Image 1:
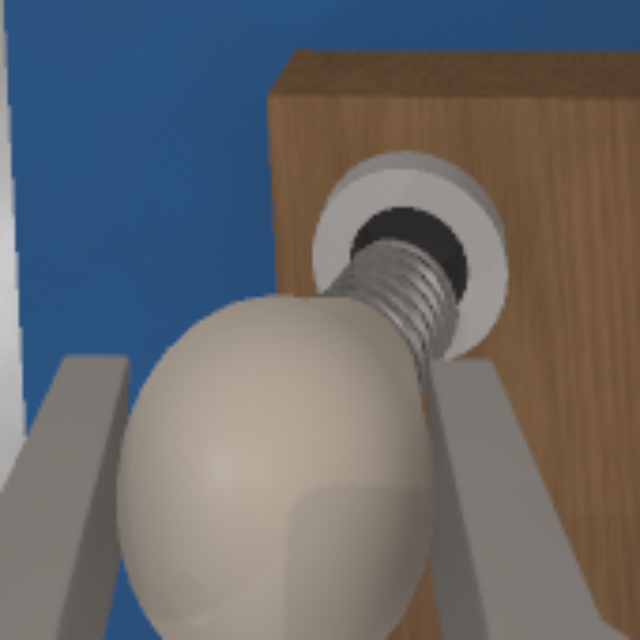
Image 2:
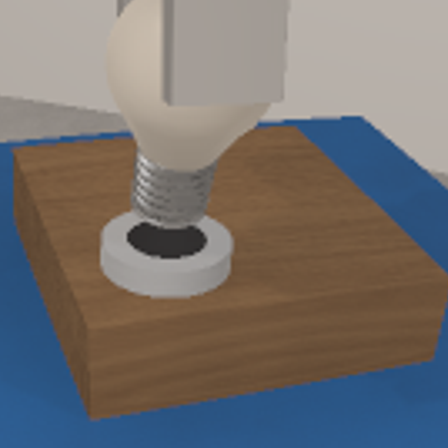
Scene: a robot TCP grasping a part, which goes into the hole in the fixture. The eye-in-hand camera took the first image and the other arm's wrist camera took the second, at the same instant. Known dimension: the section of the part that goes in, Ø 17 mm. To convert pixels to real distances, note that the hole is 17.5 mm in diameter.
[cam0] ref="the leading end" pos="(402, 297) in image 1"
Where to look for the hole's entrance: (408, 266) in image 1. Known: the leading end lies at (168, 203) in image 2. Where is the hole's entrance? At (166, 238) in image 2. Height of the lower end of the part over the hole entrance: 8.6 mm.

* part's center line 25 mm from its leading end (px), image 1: (325, 406)
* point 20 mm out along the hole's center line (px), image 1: (395, 348)
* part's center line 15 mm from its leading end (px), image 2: (177, 150)
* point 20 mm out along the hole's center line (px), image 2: (172, 155)
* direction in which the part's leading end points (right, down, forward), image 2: [-0.19, 0.65, 0.74]
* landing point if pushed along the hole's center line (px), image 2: (166, 238)
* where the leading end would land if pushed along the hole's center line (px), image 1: (407, 265)
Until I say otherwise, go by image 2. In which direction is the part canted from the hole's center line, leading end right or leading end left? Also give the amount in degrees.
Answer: left, 5°
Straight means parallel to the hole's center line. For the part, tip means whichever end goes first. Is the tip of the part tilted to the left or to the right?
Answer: The tip is tilted to the left.
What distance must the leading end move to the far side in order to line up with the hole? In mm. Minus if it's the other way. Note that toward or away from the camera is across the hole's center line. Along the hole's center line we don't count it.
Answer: 0.1
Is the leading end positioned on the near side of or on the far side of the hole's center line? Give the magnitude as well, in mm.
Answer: near side, 0.1 mm
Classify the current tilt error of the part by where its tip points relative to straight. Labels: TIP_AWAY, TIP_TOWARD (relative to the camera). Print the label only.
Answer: TIP_AWAY
